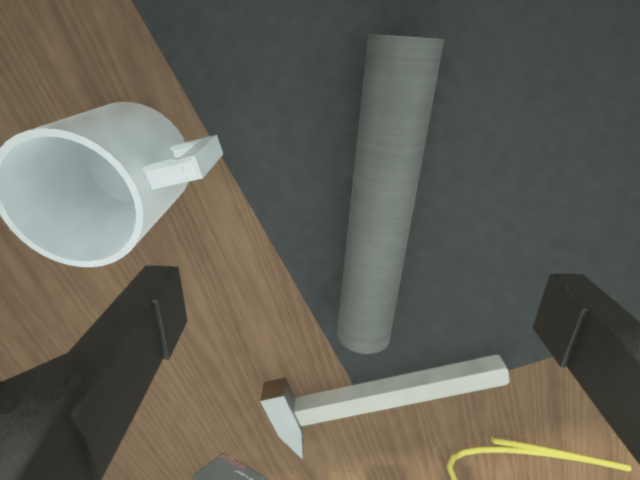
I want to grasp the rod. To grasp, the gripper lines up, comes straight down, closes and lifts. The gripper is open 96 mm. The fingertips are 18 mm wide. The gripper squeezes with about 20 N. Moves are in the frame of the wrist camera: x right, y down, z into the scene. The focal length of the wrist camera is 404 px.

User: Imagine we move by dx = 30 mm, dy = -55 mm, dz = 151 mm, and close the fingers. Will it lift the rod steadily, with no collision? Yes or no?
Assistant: Yes

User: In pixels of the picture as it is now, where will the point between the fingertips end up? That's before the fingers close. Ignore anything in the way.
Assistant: (384, 178)

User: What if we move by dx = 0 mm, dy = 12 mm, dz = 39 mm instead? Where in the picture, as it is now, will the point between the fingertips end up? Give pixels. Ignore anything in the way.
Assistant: (350, 314)

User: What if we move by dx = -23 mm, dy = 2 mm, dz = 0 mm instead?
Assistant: (275, 305)

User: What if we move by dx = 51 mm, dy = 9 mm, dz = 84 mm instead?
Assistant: (450, 291)

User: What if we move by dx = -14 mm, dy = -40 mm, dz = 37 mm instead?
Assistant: (311, 171)

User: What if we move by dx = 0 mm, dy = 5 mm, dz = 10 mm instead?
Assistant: (358, 310)

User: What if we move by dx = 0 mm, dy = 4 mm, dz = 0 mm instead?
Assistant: (361, 313)

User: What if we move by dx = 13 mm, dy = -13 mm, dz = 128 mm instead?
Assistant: (361, 243)

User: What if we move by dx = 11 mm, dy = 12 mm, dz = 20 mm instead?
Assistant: (390, 327)
